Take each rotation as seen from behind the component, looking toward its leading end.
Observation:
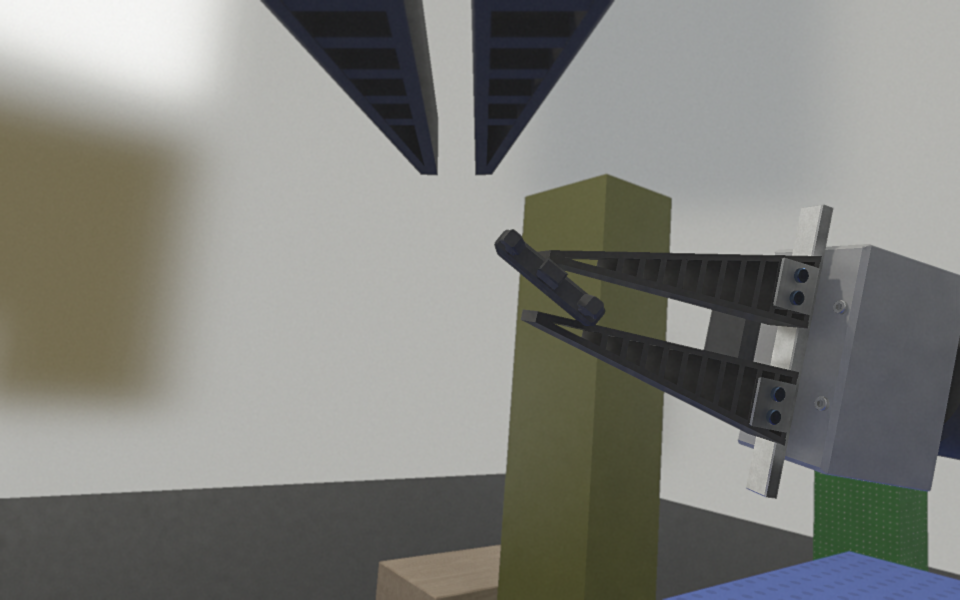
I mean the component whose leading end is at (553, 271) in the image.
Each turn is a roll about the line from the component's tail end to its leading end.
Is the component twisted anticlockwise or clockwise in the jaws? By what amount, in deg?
anticlockwise, 28°
